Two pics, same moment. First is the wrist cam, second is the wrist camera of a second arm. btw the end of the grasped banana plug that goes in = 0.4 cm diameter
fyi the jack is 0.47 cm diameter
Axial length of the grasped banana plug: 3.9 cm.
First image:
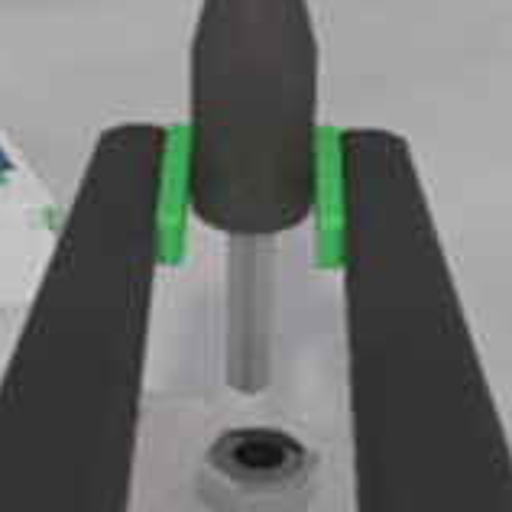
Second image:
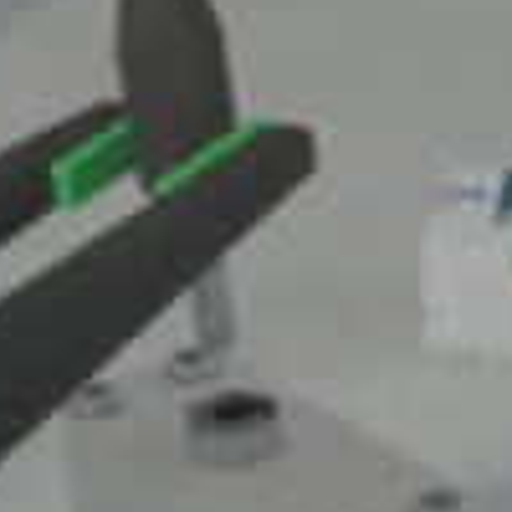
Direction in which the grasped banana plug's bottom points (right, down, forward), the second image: [0.14, 0.87, 0.48]
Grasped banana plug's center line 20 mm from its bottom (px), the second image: (188, 157)
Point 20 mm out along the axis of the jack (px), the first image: (270, 250)
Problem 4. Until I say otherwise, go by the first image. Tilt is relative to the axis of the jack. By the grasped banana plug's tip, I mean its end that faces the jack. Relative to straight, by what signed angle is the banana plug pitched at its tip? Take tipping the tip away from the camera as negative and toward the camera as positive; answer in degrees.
-4°
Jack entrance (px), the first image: (258, 455)
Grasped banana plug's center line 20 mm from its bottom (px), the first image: (251, 181)
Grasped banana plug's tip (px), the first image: (248, 384)
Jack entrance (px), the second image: (232, 411)
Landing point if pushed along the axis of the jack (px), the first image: (244, 453)
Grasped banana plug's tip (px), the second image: (218, 345)
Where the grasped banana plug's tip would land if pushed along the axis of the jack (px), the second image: (223, 408)
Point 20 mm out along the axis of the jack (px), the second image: (217, 223)
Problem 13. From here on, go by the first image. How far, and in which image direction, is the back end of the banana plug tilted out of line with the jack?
2° to the left
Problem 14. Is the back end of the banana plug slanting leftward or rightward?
It slants leftward.
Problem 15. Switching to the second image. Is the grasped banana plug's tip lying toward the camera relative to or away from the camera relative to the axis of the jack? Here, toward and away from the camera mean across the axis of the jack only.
Away
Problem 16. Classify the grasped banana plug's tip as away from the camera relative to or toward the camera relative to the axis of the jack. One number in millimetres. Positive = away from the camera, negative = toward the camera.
0.9
